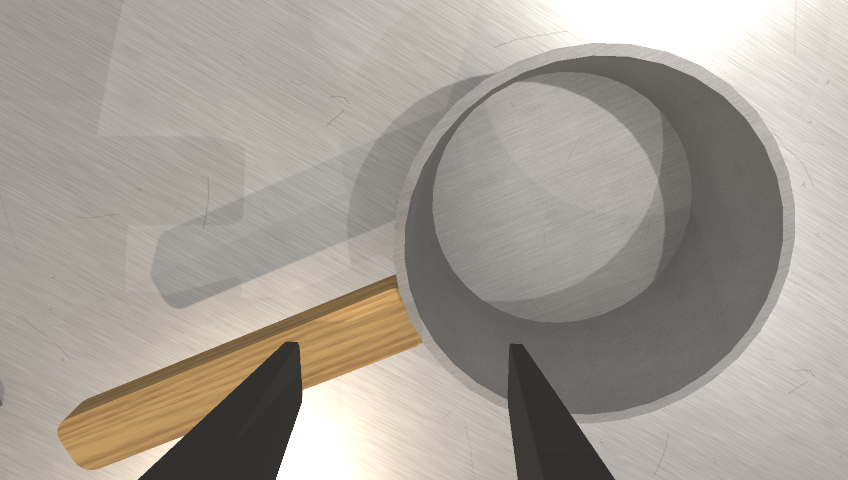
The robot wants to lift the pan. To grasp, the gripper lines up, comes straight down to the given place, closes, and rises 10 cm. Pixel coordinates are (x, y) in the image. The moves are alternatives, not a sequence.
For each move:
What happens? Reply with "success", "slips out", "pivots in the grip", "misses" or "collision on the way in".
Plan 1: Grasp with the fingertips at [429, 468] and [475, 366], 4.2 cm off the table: collision on the way in
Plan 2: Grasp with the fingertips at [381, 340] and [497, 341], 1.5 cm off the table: collision on the way in
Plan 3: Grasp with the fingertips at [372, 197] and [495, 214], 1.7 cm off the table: success
